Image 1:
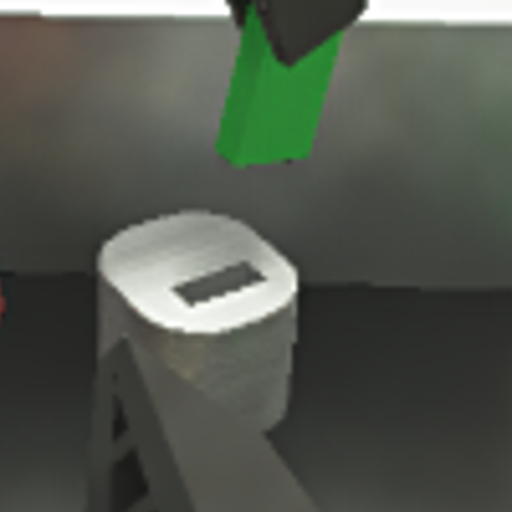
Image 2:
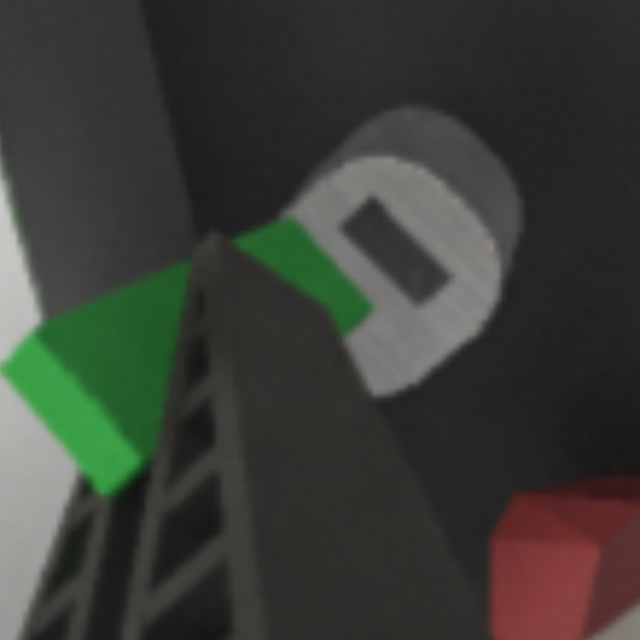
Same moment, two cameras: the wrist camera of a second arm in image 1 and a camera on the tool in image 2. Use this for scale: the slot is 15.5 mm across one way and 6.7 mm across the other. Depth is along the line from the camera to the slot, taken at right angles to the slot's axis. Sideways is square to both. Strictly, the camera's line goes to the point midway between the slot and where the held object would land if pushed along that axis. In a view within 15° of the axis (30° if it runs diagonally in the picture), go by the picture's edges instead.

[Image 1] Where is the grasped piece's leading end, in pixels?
[260, 155]
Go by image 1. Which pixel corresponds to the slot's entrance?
[218, 283]
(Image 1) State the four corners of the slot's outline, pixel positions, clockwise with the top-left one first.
[168, 287], [246, 260], [268, 280], [189, 308]
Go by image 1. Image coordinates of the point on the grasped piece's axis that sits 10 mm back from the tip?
[276, 96]
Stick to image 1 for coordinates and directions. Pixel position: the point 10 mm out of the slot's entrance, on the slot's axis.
[220, 232]
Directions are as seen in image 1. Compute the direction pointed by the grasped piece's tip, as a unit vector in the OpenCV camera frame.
[-0.15, 0.75, 0.64]
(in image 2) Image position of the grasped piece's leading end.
[319, 277]
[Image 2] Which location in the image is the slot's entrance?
[395, 252]
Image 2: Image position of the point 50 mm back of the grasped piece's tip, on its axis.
[107, 393]
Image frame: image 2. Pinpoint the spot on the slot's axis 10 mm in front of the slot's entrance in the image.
[381, 280]
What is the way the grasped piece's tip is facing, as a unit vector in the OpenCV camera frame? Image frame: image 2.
[0.42, -0.25, 0.87]
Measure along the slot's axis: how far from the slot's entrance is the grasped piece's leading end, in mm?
22.0 mm
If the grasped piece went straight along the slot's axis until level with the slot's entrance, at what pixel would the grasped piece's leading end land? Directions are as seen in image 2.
[358, 215]
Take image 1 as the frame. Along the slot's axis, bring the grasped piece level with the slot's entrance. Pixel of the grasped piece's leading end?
[253, 271]
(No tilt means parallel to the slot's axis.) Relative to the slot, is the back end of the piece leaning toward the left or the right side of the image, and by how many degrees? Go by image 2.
Toward the left side, 11 degrees
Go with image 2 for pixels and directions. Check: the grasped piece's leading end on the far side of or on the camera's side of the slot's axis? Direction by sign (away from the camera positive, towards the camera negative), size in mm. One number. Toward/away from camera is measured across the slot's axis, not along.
-1.9
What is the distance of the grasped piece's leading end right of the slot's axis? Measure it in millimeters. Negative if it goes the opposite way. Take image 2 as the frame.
-6.7
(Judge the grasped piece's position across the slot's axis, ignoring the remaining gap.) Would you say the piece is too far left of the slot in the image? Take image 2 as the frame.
Yes
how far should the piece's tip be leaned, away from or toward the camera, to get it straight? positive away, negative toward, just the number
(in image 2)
-4°
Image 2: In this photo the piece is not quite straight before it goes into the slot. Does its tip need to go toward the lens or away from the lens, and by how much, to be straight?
Toward the lens, 4°
